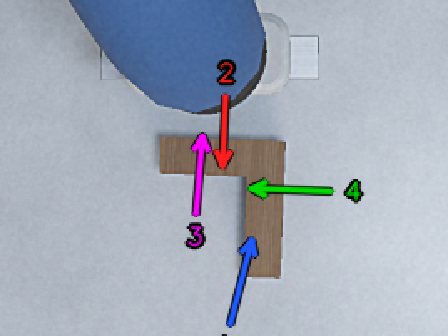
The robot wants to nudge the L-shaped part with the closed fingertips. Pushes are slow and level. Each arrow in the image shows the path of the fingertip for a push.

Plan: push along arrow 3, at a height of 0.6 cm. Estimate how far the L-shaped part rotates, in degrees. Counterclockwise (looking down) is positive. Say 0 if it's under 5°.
-26
